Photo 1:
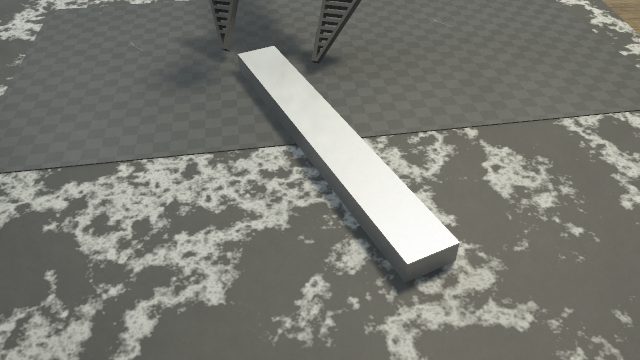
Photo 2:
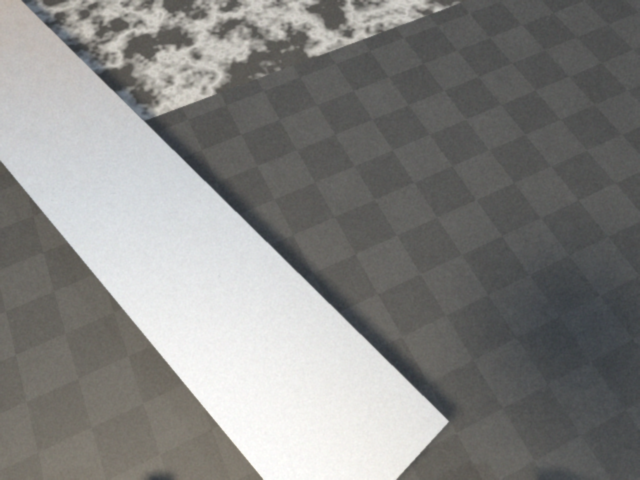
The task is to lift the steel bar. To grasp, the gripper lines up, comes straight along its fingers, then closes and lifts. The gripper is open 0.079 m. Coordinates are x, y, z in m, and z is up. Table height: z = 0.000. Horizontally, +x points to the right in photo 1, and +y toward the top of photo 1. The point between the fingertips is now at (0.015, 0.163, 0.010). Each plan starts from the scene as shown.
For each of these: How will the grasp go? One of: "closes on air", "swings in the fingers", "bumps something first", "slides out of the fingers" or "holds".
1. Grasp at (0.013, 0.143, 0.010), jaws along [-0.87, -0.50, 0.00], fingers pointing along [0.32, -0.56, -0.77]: swings in the fingers
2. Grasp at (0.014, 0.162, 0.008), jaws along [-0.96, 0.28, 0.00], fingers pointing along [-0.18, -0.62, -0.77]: slides out of the fingers
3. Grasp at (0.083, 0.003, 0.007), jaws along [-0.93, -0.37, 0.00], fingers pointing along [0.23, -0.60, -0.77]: swings in the fingers
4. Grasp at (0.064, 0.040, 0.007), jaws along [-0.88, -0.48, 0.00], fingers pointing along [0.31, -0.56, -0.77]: holds
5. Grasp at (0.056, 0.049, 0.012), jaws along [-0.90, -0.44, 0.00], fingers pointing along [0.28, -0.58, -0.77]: holds
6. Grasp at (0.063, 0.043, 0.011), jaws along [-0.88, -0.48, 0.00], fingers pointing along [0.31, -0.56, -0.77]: holds
